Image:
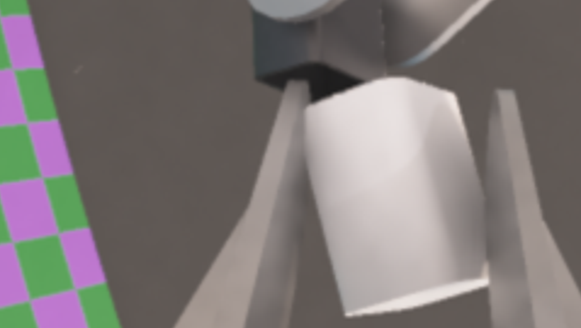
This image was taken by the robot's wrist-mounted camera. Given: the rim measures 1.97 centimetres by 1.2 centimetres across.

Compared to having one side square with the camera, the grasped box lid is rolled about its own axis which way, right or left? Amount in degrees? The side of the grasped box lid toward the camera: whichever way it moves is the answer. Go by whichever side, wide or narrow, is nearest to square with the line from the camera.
Left, 23°

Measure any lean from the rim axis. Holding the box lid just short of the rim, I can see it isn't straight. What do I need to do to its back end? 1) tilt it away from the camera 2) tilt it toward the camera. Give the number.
2

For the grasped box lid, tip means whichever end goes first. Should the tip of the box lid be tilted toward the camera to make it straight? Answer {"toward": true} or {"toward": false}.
{"toward": false}

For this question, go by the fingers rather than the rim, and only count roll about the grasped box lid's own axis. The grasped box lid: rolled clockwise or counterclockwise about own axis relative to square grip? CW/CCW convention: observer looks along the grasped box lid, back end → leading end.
Counterclockwise

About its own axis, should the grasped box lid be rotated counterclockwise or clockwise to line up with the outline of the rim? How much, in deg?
Counterclockwise, 4°

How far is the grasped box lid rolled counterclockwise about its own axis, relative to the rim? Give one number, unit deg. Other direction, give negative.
-4

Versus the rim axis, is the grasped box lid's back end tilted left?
No

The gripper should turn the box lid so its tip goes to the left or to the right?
So the tip goes to the right.

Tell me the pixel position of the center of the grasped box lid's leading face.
(377, 105)

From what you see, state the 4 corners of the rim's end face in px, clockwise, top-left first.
(248, 78), (318, 58), (391, 92), (326, 110)

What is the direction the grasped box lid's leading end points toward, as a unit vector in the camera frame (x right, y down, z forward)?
[-0.26, -0.90, 0.36]

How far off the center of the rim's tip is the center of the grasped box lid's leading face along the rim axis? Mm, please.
4 mm

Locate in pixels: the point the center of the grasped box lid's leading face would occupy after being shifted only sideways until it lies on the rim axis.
(323, 114)

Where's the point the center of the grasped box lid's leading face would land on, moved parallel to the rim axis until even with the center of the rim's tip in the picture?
(374, 76)
